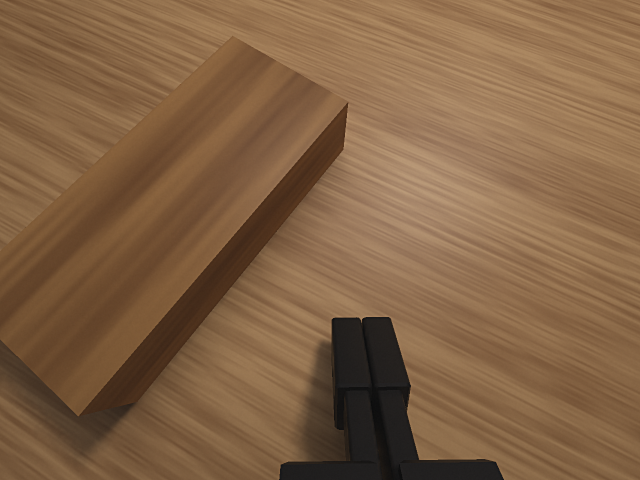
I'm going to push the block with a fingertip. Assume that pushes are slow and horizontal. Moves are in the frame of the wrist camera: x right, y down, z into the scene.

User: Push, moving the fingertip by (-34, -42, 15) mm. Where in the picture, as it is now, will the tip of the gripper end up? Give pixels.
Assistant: (244, 187)

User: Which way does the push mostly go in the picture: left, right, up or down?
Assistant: up

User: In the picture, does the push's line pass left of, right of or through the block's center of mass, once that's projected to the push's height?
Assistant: Right of it

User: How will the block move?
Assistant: It slides, and turns counterclockwise by about 25° (seen from above).

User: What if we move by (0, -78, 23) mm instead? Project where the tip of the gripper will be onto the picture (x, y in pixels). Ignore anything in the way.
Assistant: (352, 82)

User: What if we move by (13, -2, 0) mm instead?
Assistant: (409, 329)

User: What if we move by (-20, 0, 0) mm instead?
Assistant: (284, 337)
